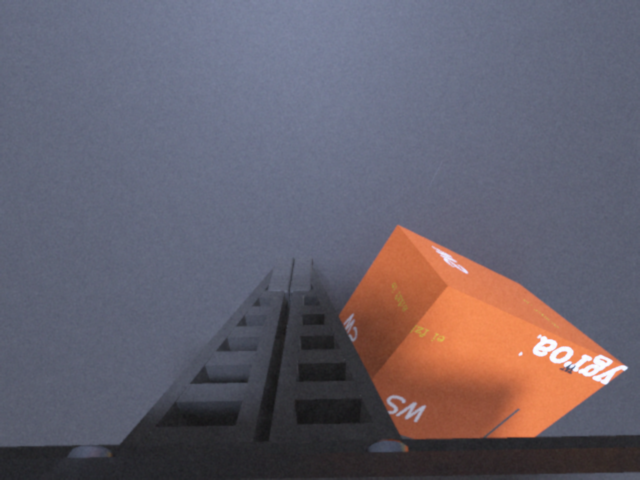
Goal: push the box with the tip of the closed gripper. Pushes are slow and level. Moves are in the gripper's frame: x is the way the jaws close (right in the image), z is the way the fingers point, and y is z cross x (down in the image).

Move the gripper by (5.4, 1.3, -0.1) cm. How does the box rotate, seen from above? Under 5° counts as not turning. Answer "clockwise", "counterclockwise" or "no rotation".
clockwise

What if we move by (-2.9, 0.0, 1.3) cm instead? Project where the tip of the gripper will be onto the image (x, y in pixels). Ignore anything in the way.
(230, 253)

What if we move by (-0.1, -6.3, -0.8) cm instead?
(269, 67)

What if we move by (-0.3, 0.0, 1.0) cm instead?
(290, 256)

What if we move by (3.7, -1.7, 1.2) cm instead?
(390, 214)

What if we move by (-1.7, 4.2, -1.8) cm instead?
(255, 384)
